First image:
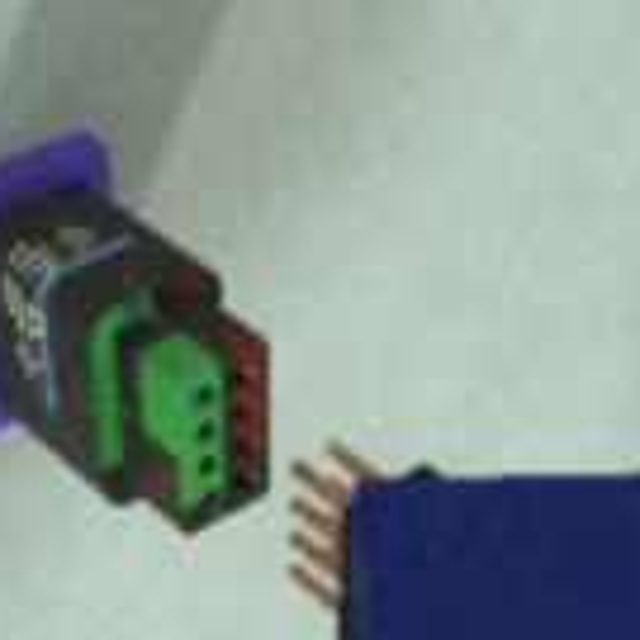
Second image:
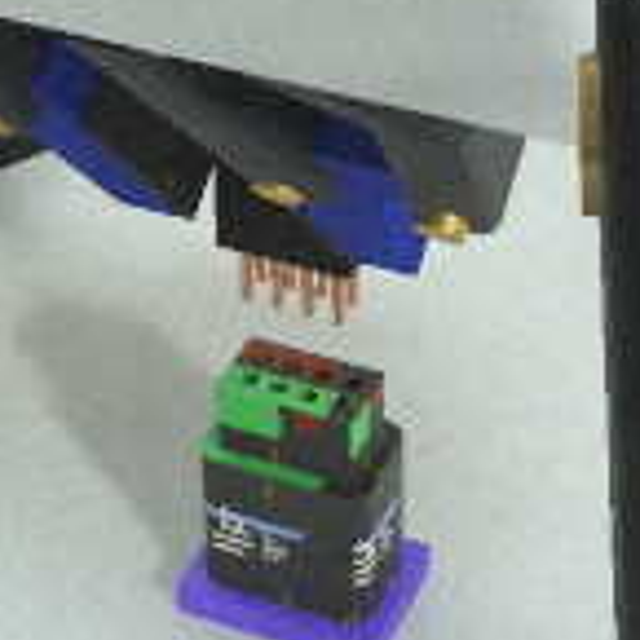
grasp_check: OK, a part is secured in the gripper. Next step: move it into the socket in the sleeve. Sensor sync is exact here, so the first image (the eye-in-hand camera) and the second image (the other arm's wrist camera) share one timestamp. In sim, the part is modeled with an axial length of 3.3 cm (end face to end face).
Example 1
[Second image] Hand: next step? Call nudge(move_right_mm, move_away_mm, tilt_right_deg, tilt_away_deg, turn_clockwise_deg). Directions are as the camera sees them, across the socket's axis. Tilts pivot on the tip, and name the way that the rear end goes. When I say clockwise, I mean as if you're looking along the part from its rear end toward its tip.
nudge(-0.1, 0.1, 0, 0, 0)
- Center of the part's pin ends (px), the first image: (312, 510)
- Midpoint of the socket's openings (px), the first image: (225, 440)
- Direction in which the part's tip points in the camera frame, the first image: [-0.62, -0.56, 0.55]
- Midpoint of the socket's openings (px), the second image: (300, 379)
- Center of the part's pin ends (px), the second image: (300, 300)
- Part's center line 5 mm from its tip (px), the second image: (299, 261)
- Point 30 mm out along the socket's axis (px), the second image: (295, 148)
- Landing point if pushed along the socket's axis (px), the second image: (301, 380)
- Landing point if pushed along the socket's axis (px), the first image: (225, 442)

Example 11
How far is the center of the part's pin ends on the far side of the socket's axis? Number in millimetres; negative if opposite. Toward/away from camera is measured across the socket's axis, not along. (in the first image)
0.1

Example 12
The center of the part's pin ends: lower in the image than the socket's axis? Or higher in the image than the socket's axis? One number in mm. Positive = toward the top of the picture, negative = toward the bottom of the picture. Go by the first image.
-0.1
